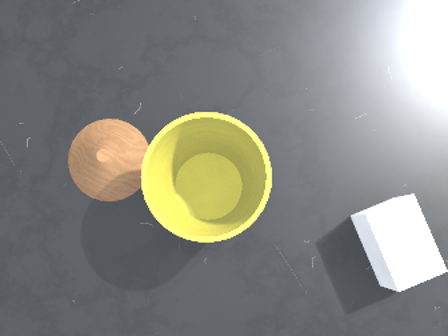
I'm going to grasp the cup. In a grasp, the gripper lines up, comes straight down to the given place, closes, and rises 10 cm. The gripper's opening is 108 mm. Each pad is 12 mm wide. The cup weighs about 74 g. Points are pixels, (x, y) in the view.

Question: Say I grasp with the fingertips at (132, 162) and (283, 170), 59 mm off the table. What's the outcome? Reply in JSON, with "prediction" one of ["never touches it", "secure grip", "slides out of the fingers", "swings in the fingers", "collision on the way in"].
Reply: {"prediction": "secure grip"}
